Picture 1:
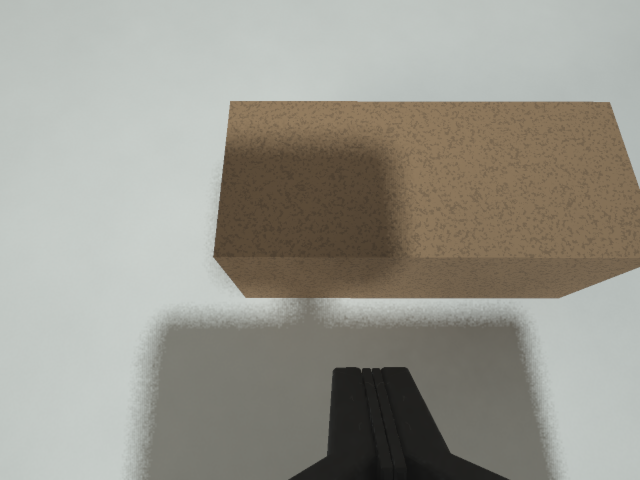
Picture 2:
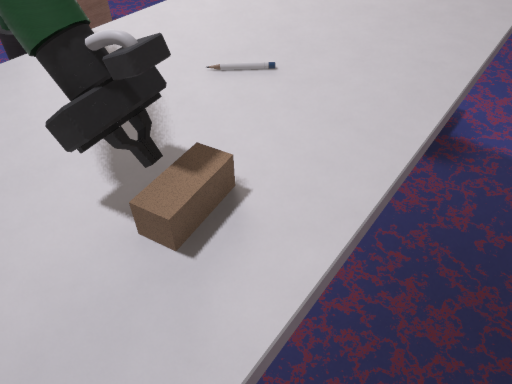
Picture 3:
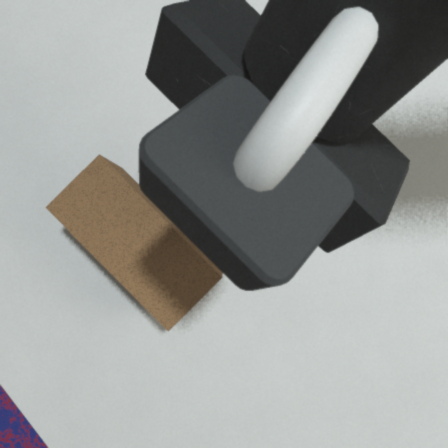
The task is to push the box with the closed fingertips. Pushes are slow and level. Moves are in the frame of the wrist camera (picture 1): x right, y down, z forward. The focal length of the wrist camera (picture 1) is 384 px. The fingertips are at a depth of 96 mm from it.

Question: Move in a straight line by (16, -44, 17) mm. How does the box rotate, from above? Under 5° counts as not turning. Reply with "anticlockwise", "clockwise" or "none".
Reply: none
